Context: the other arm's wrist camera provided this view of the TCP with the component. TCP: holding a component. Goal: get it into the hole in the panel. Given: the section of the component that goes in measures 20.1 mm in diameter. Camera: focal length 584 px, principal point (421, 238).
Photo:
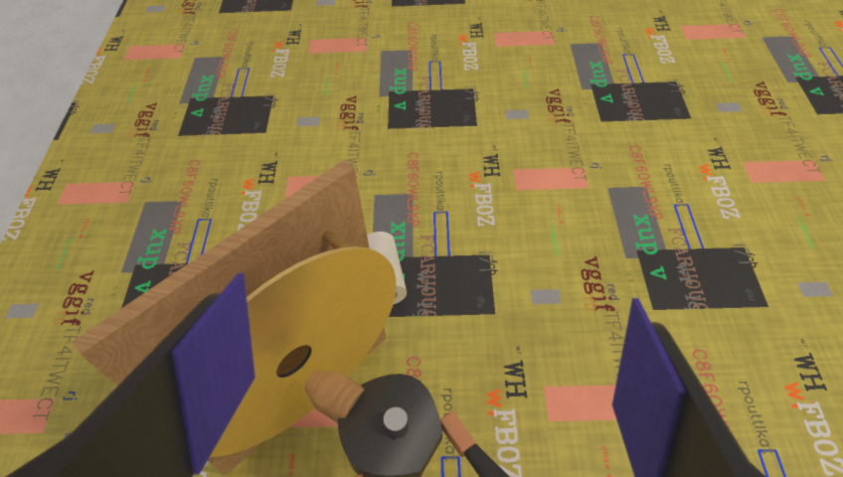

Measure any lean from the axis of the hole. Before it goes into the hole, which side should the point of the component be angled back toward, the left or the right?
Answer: It should be angled back toward the right.

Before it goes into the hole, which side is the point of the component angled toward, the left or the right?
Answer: It's angled toward the left.

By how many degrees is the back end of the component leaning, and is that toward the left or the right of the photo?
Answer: 15°, toward the right.
